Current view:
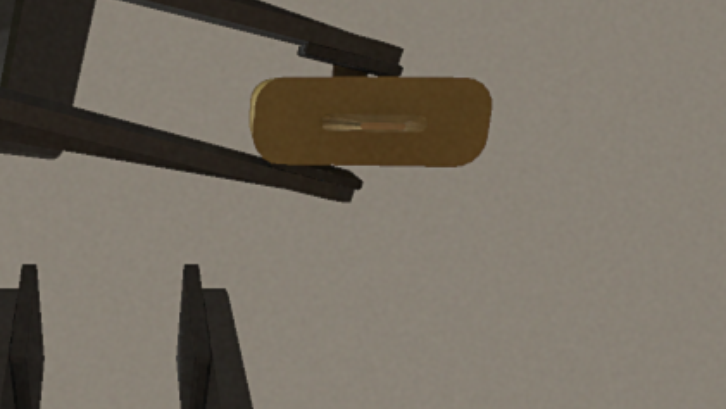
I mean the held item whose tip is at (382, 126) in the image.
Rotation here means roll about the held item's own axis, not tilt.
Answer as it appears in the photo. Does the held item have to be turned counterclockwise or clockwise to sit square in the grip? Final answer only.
clockwise

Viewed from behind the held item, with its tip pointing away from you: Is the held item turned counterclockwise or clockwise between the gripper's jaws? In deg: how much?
clockwise, 14°

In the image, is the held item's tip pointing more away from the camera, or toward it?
toward
